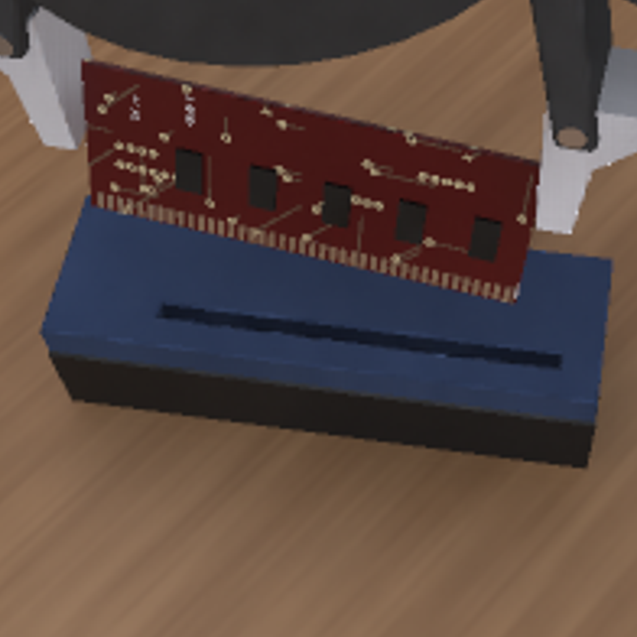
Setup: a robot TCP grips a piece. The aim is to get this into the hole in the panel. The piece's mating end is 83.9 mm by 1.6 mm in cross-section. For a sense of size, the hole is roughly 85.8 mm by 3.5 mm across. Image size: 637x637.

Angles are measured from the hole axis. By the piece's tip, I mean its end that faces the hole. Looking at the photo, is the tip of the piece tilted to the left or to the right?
To the left.

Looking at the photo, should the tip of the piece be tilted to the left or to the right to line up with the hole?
To the right.
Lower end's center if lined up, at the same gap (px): (348, 259)

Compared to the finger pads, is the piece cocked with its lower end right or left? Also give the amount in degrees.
4.8° left

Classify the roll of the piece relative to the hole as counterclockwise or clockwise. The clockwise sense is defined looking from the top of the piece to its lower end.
Clockwise

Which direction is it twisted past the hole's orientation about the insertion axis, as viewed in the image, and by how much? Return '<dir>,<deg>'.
clockwise,3.9

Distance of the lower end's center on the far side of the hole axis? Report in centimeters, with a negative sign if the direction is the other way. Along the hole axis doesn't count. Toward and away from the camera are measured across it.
0.3

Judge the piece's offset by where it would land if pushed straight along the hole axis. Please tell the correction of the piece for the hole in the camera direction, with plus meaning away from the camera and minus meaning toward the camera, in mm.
-3 mm
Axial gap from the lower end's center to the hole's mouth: 2.9 cm
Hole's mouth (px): (357, 334)
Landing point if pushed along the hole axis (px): (315, 329)

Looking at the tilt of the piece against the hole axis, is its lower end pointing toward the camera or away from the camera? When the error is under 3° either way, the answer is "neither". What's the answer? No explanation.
Toward

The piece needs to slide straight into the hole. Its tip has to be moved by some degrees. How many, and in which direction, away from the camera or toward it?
13.9 degrees, away from the camera.
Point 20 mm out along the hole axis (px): (351, 283)
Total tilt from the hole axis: 16.9°
